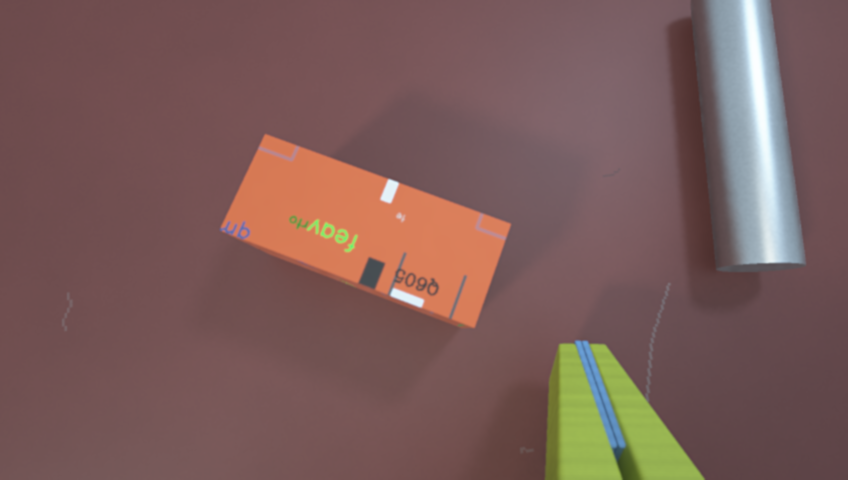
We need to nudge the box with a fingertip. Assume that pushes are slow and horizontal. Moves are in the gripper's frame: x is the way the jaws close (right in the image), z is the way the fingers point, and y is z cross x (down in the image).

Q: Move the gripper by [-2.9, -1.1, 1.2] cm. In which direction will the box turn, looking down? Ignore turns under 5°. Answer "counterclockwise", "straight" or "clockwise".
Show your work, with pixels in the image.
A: The push goes from [575, 358] to [462, 292].
In the image, it goes mostly left.
The center of mass is at [373, 241].
The push's line passes through the center of mass.
Pushing left, through the center of mass, slides it with almost no turn.
Answer: straight
